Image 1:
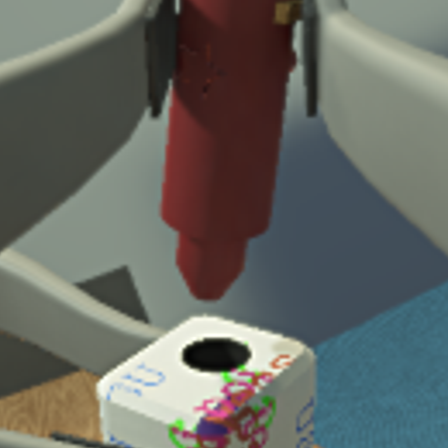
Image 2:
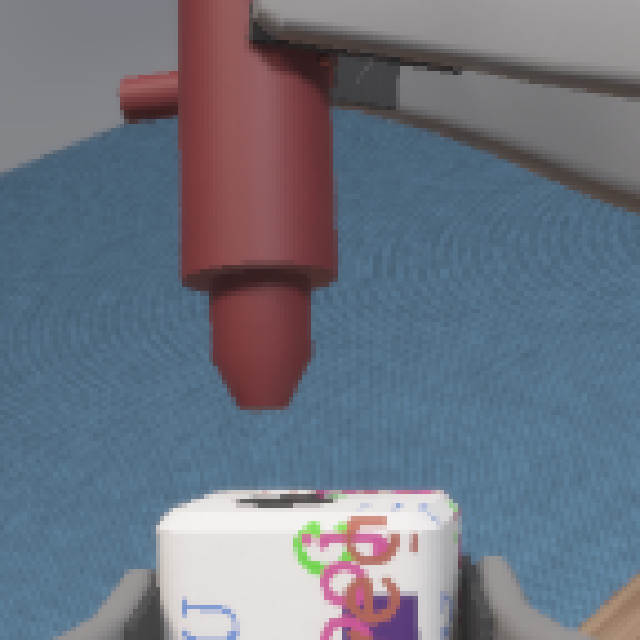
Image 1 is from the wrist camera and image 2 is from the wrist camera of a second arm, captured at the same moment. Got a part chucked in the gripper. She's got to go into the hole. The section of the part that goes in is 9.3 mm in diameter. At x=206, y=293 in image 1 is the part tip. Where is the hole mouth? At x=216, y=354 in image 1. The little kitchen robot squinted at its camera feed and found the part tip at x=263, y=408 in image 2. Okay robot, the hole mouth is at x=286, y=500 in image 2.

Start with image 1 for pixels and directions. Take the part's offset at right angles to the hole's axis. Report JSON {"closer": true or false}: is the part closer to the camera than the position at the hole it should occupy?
{"closer": false}
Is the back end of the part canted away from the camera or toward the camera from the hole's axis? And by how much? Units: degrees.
toward, 2.9°
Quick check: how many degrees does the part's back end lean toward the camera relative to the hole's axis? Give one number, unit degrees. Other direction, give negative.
2.9
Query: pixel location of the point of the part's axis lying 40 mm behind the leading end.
x=237, y=12
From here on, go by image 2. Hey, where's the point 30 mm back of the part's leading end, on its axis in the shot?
x=254, y=99
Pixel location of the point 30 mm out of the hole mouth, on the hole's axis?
x=277, y=179
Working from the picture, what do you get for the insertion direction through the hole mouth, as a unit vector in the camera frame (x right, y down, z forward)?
[0.03, 1.00, 0.04]
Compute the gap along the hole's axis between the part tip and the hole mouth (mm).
8.7 mm
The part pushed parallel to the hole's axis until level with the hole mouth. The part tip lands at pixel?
x=266, y=503
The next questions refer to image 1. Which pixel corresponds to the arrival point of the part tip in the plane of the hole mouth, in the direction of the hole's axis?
x=209, y=346
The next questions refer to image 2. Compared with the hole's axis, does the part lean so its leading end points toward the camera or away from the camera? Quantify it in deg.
toward, 8.2°
